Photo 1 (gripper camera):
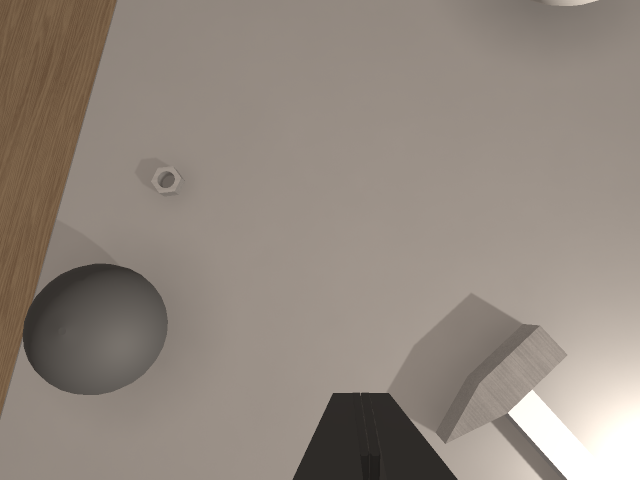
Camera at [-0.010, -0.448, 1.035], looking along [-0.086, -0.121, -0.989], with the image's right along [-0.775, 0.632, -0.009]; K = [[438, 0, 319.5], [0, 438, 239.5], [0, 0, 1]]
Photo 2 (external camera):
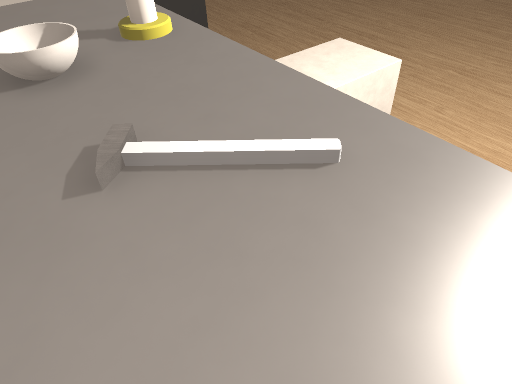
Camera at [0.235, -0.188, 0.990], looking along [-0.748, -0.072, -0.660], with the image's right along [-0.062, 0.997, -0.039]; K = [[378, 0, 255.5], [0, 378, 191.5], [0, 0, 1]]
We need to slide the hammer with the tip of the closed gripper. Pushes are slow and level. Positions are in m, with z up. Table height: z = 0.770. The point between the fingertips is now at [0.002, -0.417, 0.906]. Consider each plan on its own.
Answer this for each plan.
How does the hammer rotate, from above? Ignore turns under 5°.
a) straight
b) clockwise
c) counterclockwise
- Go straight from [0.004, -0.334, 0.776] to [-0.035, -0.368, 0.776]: b
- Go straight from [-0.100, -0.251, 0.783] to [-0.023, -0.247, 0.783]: b
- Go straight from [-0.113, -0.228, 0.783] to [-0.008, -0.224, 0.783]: b
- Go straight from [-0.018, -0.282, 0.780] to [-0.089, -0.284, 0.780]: c
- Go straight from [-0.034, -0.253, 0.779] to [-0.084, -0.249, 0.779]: c
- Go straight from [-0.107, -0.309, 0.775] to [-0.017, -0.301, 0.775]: b
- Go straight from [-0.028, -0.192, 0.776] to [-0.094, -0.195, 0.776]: c
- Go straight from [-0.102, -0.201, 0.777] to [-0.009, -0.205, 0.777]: b
